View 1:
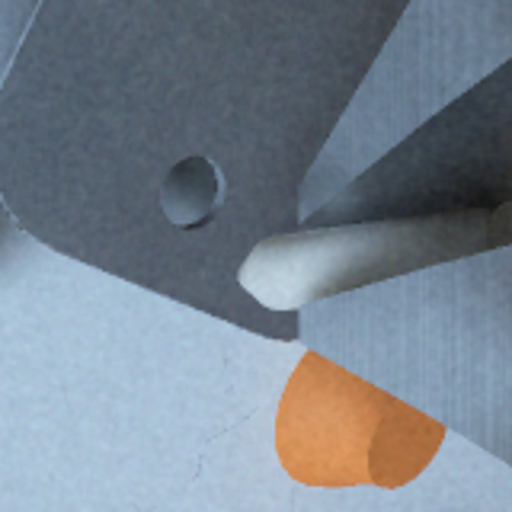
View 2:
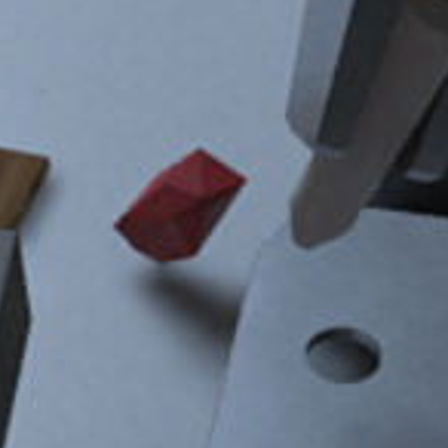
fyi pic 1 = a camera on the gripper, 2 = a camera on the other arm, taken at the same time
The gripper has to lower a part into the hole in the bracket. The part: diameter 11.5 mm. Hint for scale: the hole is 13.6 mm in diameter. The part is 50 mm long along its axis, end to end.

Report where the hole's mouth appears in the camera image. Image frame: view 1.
(194, 193)
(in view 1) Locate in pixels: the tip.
(248, 276)
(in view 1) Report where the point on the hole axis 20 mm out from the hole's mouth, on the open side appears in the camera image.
(259, 223)
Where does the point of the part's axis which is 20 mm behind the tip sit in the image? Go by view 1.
(336, 267)
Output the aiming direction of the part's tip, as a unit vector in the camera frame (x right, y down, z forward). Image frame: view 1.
[-0.72, 0.00, 0.69]
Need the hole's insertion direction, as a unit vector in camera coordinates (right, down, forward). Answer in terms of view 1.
[-0.66, -0.37, 0.65]
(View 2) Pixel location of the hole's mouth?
(343, 355)
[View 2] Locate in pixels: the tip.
(303, 240)
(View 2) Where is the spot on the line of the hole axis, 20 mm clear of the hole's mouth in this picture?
(350, 273)
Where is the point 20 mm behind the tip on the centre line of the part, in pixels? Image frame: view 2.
(355, 154)
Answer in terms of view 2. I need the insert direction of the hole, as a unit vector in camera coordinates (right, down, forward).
[-0.04, 0.71, 0.70]
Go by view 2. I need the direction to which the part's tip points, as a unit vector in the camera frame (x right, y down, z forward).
[-0.41, 0.68, 0.61]
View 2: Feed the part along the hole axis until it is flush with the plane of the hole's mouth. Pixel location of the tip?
(297, 342)
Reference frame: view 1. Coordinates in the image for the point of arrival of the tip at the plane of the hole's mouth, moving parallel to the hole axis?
(168, 232)
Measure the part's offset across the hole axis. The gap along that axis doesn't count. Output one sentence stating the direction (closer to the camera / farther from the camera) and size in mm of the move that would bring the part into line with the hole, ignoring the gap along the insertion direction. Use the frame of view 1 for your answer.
Move it 1.4 mm farther from the camera.
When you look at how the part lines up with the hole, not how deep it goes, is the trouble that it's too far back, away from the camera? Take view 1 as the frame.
No
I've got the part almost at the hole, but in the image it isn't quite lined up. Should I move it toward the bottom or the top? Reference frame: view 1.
top
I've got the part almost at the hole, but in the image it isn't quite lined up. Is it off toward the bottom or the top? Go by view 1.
bottom
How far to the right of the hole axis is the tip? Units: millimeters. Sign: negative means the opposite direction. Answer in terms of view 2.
-8.2
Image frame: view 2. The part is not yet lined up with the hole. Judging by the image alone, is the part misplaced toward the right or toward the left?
Toward the left
